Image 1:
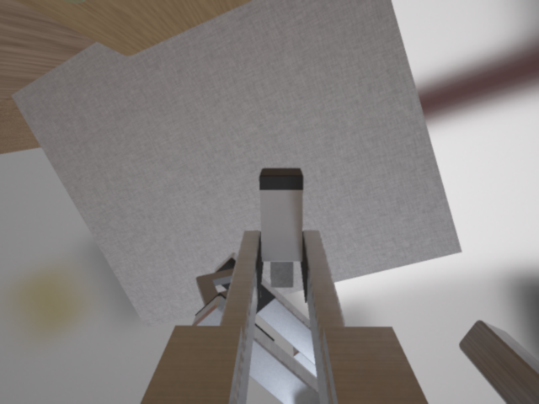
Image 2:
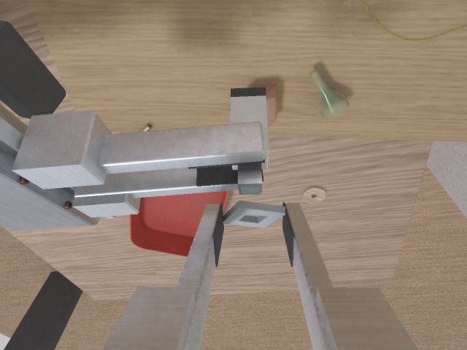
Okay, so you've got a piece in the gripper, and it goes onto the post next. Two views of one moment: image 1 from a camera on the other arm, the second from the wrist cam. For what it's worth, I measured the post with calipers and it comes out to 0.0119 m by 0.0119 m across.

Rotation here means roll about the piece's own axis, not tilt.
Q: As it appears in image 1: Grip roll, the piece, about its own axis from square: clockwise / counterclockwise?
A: Counterclockwise
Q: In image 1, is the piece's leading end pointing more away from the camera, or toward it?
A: Toward
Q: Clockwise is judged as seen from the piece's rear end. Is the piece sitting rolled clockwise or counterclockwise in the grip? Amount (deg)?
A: Clockwise, 25 degrees
